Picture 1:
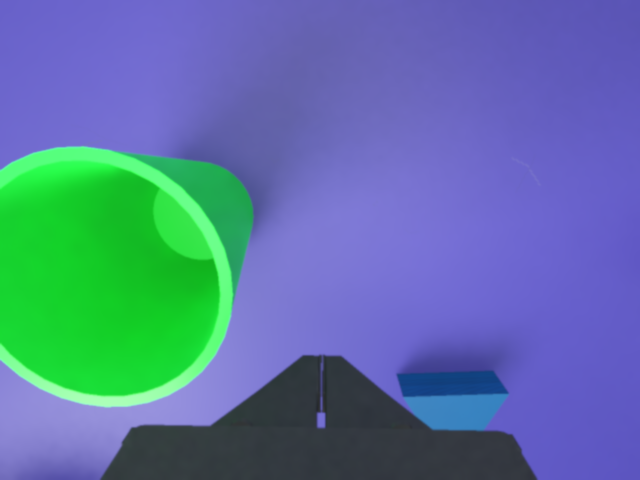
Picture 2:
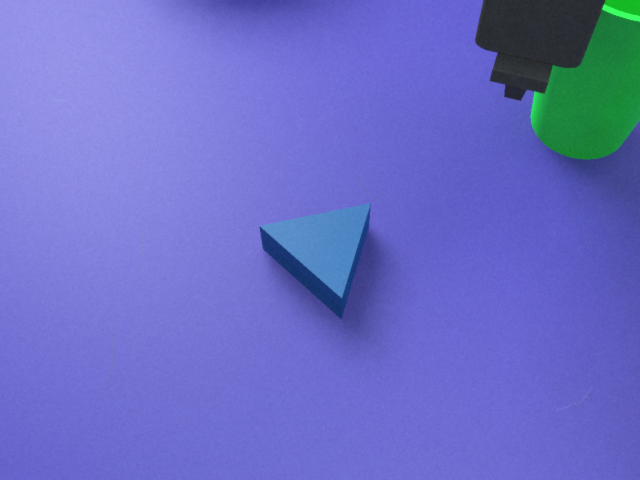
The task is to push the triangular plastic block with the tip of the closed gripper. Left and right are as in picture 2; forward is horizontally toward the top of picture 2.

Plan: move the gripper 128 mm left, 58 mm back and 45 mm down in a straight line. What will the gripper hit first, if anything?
Nothing
